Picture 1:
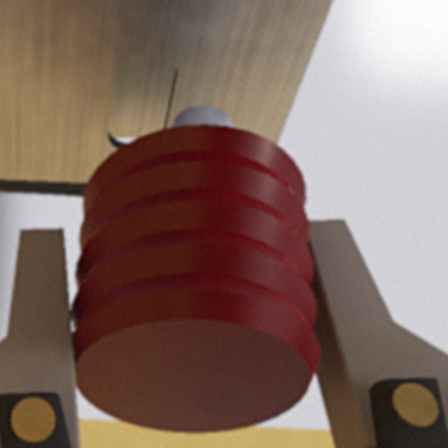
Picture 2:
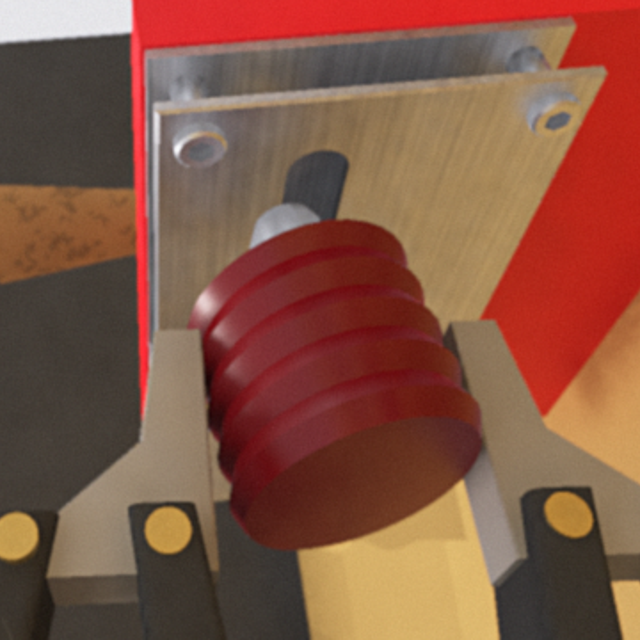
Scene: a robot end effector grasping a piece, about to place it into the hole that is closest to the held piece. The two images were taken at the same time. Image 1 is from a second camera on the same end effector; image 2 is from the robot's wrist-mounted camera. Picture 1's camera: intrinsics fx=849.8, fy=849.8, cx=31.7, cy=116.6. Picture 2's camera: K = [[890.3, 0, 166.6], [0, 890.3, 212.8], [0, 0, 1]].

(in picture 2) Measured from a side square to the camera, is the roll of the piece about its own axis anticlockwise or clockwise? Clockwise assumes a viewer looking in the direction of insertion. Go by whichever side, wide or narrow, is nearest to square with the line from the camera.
Clockwise

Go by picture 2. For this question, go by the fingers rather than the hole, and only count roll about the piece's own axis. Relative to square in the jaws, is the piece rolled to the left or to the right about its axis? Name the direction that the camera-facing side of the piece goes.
Right

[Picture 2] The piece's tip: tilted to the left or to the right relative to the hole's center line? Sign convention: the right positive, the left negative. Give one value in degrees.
-5

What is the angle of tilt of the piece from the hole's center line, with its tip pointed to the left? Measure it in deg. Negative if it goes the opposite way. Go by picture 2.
+5

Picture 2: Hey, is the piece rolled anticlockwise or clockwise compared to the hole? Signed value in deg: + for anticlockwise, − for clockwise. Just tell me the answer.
-5

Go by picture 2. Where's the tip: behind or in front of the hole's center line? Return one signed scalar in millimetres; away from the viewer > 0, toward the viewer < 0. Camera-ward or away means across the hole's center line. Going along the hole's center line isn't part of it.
-2.0

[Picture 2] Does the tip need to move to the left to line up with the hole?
No

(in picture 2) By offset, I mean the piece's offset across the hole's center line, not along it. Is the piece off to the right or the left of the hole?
It's off to the left.
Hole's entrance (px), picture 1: (140, 106)
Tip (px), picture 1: (191, 150)
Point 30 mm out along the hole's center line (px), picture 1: (150, 293)
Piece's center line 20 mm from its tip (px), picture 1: (189, 278)
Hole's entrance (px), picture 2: (310, 205)
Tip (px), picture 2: (274, 252)
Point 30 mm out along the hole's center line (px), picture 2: (367, 398)
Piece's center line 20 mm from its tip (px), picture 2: (321, 382)
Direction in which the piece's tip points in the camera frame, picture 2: [-0.21, -0.76, 0.62]
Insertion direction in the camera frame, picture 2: [-0.13, -0.77, 0.63]
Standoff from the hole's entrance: 7.5 mm
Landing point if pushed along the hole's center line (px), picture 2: (263, 209)
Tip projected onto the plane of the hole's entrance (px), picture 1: (187, 108)
